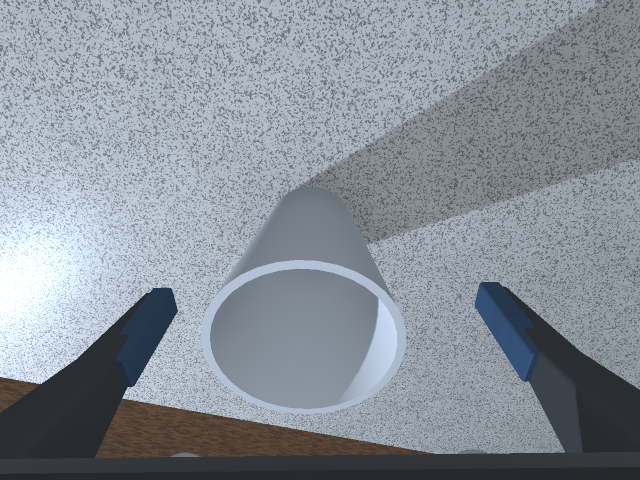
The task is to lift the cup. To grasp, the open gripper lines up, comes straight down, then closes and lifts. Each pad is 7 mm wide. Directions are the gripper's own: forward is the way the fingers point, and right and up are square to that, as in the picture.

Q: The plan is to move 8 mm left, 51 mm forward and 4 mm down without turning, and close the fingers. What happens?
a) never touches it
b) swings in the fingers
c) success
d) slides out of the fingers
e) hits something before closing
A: d

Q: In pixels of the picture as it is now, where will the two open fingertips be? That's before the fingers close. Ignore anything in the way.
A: [203, 236] and [411, 232]

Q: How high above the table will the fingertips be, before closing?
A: 76 mm

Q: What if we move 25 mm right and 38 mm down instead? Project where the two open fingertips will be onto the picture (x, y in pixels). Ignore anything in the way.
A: [266, 381] and [526, 377]

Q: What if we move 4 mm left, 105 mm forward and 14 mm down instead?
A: [240, 211] and [395, 208]

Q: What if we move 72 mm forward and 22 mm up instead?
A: [223, 168] and [422, 164]

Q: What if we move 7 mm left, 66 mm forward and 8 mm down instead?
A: [215, 230] and [404, 227]
